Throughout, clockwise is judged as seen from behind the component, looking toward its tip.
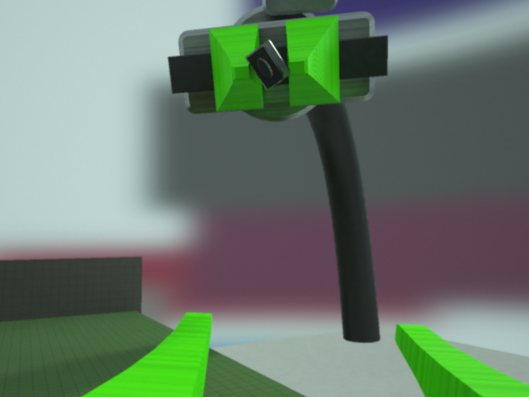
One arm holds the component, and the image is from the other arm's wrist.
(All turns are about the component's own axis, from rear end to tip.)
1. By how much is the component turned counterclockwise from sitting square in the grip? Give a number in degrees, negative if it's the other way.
-30
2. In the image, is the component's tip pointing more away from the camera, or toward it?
Toward
